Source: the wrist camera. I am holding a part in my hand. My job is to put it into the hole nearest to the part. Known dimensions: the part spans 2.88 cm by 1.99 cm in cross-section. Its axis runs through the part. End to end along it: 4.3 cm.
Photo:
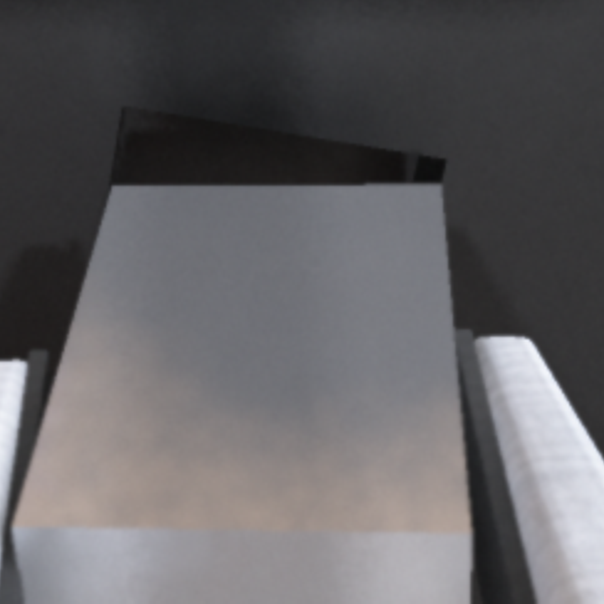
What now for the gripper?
Tilt the part's back end 5 degrees to the right and 6 degrees toward the viewer, pivoting on its leading end. Twist it 13 degrees clockwise, as seen from its back end. Move the part 1.2 mm to the left and 1.5 mm away from the viewer. Then guide it straight in.
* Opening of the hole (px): [264, 238]
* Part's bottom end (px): [279, 281]
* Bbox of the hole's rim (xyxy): [86, 105, 447, 364]
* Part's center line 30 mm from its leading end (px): [258, 512]
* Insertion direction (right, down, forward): [-0.01, -0.30, 0.95]
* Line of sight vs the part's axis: 33 degrees
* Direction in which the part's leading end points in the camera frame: [0.07, -0.40, 0.91]
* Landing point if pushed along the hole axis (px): [275, 224]
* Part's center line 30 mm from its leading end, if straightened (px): [294, 477]
